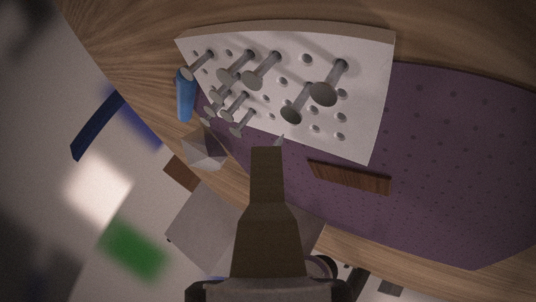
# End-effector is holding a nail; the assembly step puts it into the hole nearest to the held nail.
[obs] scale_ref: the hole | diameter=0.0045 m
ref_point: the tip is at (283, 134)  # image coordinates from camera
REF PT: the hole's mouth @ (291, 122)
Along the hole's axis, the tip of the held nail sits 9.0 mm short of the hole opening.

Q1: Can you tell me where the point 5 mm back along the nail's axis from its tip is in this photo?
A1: (279, 141)

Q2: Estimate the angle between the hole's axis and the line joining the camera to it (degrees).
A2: 57°

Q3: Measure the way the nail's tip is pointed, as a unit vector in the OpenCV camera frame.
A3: [0.46, -0.77, 0.45]

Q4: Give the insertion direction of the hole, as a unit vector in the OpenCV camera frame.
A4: [0.52, -0.77, 0.38]

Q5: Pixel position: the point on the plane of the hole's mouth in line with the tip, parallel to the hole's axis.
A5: (291, 122)

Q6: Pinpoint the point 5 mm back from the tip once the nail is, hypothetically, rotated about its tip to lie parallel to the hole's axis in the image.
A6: (279, 141)

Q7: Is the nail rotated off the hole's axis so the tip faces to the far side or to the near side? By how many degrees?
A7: Can't tell exactly from this view: probably between 19° to the near side and 11° to the far side. I'd look again from closer, or from another side.

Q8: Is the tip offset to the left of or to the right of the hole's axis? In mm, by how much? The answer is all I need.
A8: 0 mm

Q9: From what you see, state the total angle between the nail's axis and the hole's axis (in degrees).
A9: 5°
